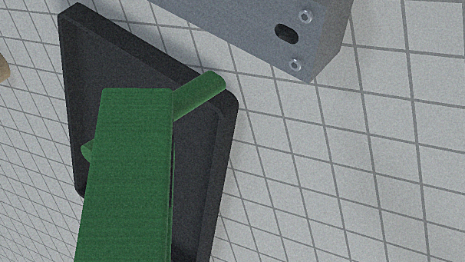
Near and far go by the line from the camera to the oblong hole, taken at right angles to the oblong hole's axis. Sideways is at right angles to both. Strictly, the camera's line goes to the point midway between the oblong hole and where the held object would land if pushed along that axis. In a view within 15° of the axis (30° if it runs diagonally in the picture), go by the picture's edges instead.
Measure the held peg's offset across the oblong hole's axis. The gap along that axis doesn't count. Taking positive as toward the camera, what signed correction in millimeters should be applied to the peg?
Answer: +2 mm

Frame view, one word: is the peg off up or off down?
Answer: up

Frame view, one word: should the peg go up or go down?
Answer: down

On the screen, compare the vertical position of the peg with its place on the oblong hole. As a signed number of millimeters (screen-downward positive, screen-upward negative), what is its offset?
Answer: -4 mm

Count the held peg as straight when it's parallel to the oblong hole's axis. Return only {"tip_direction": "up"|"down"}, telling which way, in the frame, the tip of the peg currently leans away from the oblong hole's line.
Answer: {"tip_direction": "down"}

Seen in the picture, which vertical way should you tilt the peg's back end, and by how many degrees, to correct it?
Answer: Down, 8°

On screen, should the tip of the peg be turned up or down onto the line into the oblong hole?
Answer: up
